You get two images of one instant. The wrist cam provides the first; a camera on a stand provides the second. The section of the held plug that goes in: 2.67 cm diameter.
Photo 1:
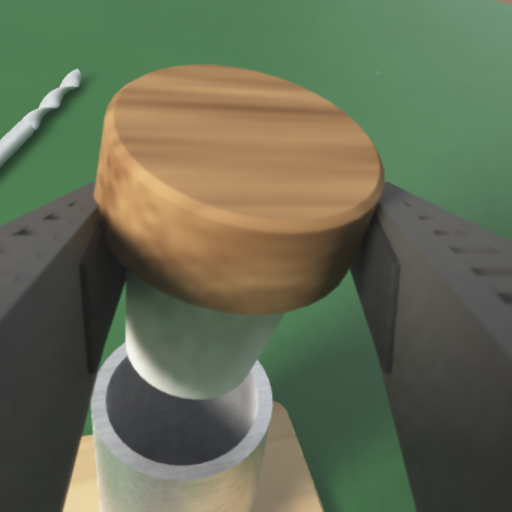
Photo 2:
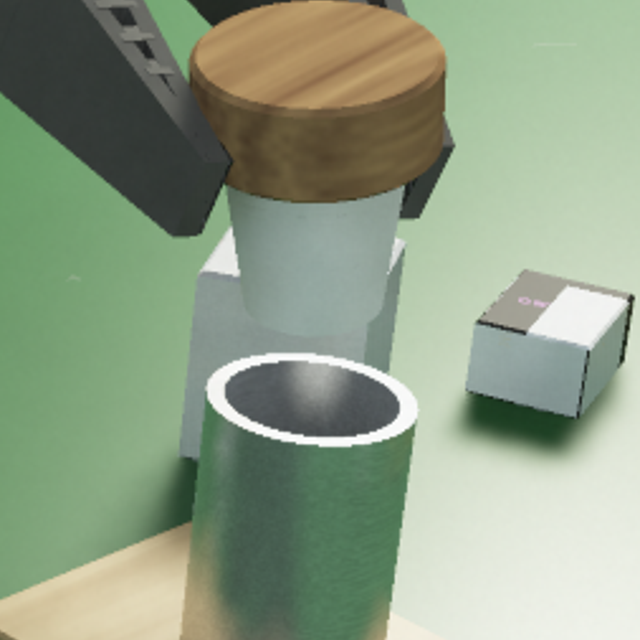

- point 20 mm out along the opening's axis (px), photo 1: (186, 322)
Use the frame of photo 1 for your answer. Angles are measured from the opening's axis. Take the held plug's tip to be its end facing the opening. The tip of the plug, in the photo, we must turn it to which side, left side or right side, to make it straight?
right
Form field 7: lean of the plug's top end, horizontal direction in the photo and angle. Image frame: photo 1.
Right, 8°
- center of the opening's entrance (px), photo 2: (311, 398)
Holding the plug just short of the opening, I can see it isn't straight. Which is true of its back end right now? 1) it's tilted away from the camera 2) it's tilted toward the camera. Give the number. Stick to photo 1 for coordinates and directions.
1
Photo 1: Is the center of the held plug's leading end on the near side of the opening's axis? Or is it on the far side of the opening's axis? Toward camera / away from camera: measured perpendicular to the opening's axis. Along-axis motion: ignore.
near side
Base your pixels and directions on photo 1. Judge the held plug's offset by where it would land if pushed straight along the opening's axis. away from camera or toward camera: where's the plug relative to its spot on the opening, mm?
toward camera, 1.5 mm
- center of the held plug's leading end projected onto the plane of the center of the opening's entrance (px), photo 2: (301, 395)
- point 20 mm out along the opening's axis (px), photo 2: (326, 281)
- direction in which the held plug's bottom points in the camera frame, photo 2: [0.09, 0.84, 0.54]
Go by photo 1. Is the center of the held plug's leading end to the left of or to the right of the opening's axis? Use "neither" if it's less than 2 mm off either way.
neither
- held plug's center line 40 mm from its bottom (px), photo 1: (245, 146)
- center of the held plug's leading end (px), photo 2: (313, 300)
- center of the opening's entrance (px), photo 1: (182, 395)
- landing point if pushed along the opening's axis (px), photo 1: (187, 403)
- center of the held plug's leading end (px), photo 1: (190, 345)
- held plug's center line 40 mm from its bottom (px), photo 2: (316, 67)
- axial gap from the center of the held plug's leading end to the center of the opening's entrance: 16.2 mm
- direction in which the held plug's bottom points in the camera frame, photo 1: [-0.22, 0.78, 0.59]
